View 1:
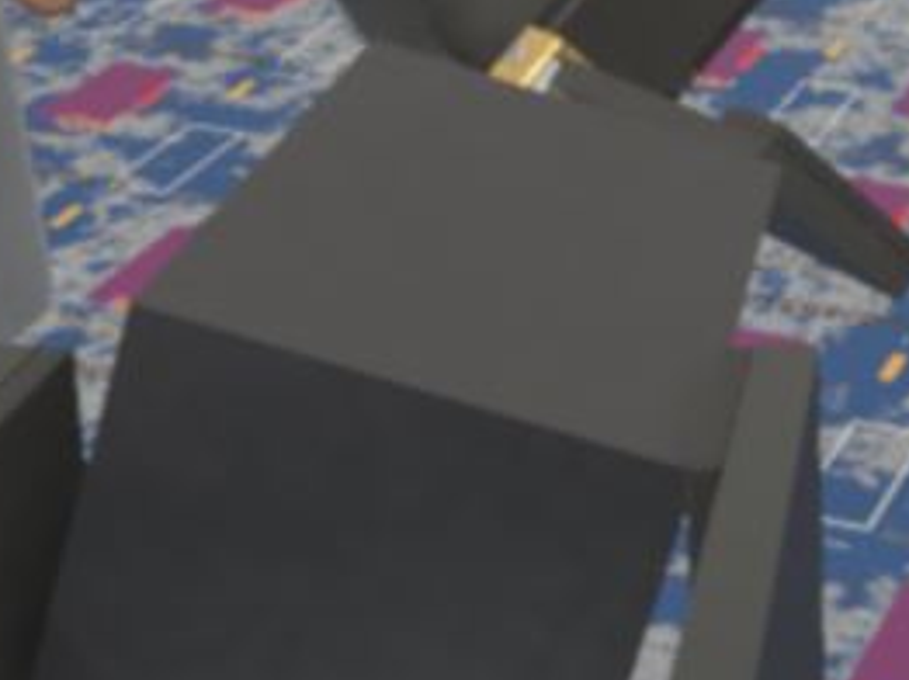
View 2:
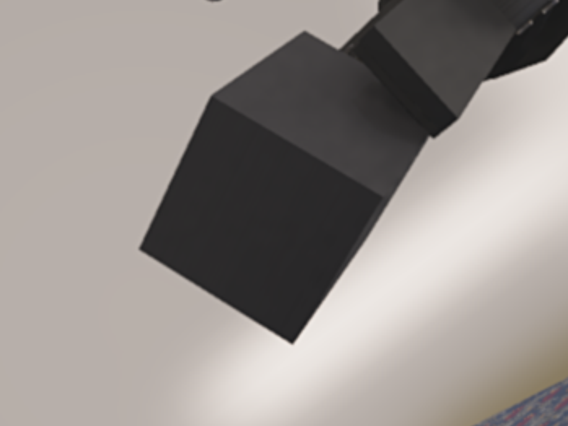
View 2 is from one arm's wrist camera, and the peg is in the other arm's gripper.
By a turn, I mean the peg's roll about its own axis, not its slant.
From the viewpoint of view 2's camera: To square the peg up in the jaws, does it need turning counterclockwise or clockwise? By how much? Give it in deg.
clockwise, 18.4°

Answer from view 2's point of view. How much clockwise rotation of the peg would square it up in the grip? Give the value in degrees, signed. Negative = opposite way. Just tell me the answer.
18.4

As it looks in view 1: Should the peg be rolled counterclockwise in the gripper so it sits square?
yes

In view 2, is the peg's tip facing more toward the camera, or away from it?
toward

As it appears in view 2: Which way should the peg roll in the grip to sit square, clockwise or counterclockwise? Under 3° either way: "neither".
clockwise
